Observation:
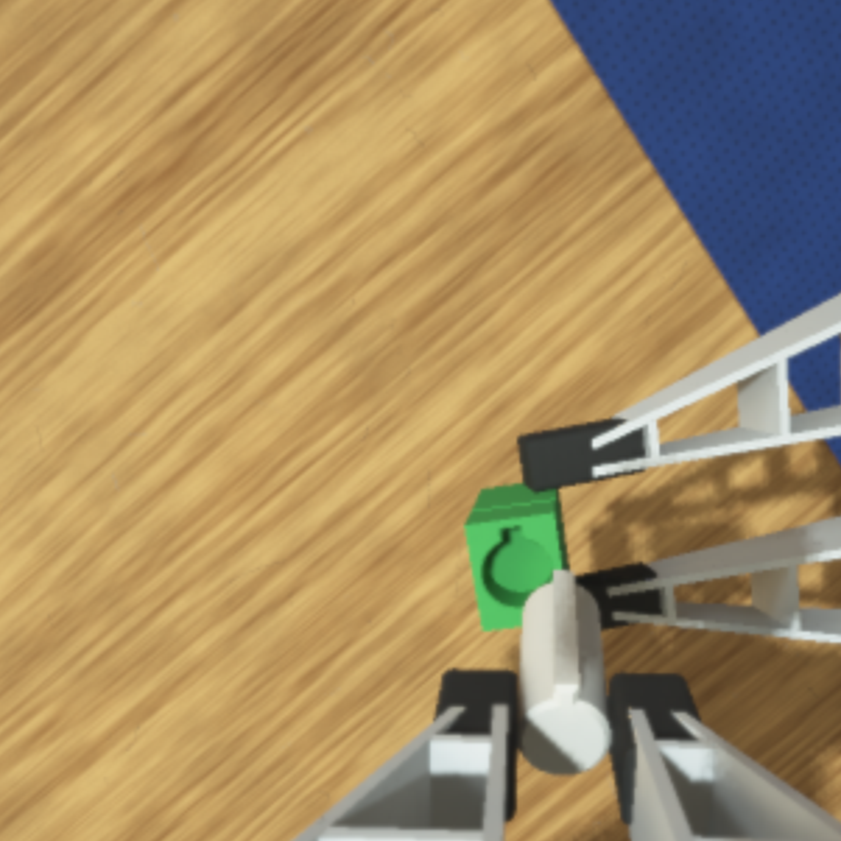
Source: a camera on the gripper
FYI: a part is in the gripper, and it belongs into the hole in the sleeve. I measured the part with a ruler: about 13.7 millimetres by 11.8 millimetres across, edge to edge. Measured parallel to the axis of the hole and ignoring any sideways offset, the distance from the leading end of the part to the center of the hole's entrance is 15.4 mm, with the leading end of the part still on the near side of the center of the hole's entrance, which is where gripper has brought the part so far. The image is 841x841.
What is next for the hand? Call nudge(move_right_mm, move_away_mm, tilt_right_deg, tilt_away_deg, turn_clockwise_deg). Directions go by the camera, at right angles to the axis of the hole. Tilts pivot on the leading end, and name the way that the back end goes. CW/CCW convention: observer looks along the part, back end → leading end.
nudge(-7.8, -1.3, -3, -9, -11)
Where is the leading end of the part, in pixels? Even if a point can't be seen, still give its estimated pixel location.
(560, 614)
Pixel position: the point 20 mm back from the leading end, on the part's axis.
(562, 680)
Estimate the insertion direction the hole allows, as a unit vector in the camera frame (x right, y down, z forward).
[0.08, -0.35, 0.93]
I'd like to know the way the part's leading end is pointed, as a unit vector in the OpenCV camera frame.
[0.05, -0.50, 0.87]
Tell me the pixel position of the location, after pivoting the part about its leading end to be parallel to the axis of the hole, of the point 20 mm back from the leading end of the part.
(558, 659)
